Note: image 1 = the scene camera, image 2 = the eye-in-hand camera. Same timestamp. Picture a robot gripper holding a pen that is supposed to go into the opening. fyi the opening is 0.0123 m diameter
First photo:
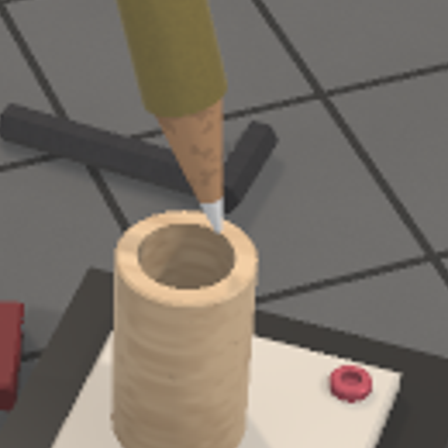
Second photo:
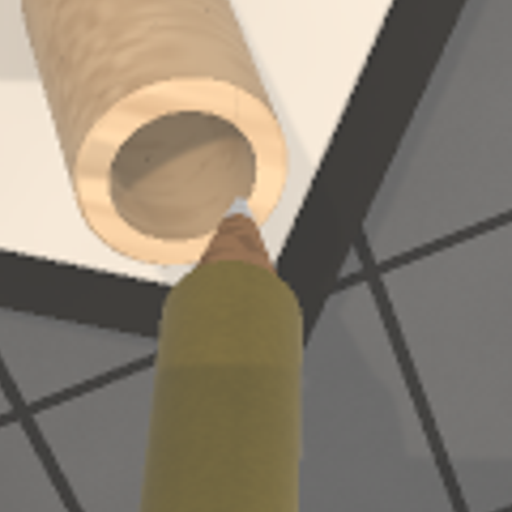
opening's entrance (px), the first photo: x=186, y=255
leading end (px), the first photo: x=218, y=230
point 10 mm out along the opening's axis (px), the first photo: x=189, y=195
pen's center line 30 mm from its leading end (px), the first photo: x=167, y=23
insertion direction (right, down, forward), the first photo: [0.03, 0.75, 0.66]
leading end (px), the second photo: x=240, y=203
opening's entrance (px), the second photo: x=183, y=177
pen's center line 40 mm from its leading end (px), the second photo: x=222, y=463
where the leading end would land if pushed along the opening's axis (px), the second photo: x=229, y=173
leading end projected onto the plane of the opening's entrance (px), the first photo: x=217, y=256

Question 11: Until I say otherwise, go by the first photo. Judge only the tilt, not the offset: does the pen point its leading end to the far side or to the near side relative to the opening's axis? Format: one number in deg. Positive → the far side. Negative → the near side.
-7

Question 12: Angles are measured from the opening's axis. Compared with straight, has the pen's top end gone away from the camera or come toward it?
Away
